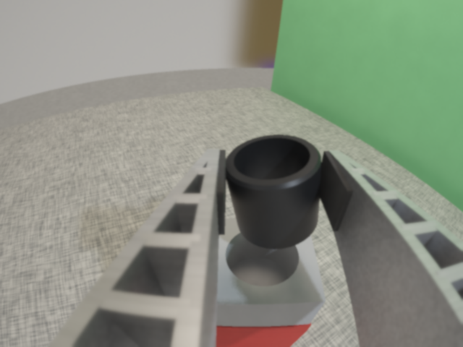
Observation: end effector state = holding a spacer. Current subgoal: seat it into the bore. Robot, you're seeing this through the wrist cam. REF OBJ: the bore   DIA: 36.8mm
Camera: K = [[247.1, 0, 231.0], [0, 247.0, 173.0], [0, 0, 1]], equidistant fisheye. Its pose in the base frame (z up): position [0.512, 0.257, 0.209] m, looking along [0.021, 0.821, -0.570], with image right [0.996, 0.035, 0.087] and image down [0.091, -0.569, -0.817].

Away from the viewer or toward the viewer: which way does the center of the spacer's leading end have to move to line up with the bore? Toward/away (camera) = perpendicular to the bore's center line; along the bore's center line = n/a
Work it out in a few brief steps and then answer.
Leading end at (277, 216), bore at (262, 254)
Gap along the axis ≈ 24.9 mm
Pushed straight in, it lands at (271, 251)
Its miss has a component of 4.4 px away from the viewer
Scale that way ≈ 1.57 px/mm
Offset = 4.4 / 1.57 = 2.8 mm
So: Toward
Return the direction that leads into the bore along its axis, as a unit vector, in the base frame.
[0.09, 0.00, -1.00]
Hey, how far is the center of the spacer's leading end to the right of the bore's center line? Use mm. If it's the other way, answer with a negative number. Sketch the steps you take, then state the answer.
Leading end at (277, 216), bore at (262, 254)
Gap along the axis ≈ 24.9 mm
Pushed straight in, it lands at (271, 251)
Its miss has a component of 8.0 px to the right
Scale that way ≈ 2.0 px/mm
Offset = 8.0 / 2.0 = 4.0 mm
So: +4.0
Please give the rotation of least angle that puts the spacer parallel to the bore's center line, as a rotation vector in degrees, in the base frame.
[-1, 11, 0]
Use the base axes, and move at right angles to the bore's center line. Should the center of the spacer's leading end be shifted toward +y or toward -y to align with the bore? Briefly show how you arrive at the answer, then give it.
Move to the right ≈ -4.0 mm, along [0.98, -0.20, 0.09]
Move away from the viewer ≈ -2.8 mm, along [0.20, 0.98, 0.02]
y: -4.0 × -0.2 + -2.8 × 0.98 = -1.9 mm
So: -y
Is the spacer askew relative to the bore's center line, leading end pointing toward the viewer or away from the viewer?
Away
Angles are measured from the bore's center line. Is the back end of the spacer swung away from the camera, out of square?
No
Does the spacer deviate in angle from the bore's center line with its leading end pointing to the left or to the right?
Right
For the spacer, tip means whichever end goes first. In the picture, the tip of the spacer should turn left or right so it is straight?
left
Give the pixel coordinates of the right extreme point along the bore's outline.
(299, 259)
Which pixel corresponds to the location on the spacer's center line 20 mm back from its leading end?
(274, 179)
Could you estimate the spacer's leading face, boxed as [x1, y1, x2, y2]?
[237, 190, 318, 249]
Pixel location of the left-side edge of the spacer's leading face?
(238, 215)
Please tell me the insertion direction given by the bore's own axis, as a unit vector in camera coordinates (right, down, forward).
[0.00, 0.82, 0.57]
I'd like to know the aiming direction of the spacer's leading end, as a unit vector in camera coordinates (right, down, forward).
[0.18, 0.81, 0.56]
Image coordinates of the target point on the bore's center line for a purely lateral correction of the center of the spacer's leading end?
(267, 219)
